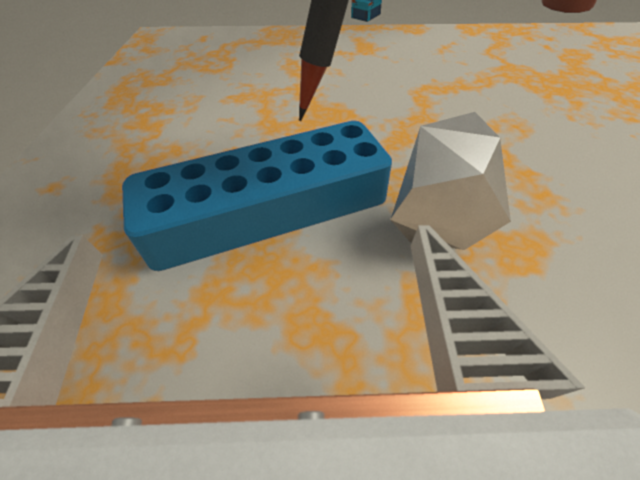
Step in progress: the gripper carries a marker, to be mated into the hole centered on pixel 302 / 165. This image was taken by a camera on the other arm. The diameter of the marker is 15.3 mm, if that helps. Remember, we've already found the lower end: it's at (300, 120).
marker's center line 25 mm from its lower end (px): (312, 71)
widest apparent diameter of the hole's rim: 25 px
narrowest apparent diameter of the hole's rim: 16 px
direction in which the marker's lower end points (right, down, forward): [-0.27, 0.70, 0.66]
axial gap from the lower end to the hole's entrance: 4.0 cm
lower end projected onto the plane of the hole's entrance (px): (304, 179)
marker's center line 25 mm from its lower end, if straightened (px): (296, 72)
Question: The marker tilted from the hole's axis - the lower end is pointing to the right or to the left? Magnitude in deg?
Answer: 17.5° left
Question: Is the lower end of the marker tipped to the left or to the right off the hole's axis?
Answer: left
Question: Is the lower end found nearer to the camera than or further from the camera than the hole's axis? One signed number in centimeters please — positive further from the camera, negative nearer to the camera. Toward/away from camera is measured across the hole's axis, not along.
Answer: -1.3
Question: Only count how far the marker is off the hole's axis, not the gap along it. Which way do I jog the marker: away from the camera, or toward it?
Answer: away
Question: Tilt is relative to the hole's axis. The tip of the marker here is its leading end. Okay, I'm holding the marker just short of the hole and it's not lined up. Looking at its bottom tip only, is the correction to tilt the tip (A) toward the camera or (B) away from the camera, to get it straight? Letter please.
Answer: B
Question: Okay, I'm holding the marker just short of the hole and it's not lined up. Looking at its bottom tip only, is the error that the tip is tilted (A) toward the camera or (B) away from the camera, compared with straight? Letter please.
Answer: A
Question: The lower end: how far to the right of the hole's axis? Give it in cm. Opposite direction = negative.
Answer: 0.1
